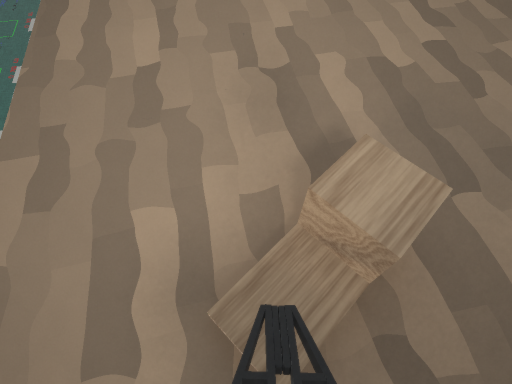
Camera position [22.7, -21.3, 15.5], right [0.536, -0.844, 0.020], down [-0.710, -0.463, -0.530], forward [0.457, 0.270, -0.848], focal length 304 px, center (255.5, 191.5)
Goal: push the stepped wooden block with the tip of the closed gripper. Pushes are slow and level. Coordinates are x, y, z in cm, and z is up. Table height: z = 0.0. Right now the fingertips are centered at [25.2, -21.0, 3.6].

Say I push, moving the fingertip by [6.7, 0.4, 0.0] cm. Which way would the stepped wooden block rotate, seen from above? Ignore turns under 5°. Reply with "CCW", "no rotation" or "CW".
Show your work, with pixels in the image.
The push goes from [277, 308] to [341, 179].
In the image, it goes mostly up.
The center of mass is at [343, 237]. Projected to the push's height, it's at [353, 221].
The push's line passes left of the center of mass.
Pushing up, left of the center of mass, turns it clockwise.
Answer: CW

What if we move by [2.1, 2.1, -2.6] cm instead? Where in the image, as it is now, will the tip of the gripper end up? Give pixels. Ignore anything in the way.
[258, 258]

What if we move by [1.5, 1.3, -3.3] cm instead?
[265, 280]

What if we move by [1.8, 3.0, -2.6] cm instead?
[239, 254]

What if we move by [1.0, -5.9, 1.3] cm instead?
[465, 380]

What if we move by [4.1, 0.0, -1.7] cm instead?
[317, 241]

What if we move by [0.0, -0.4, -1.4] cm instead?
[282, 320]
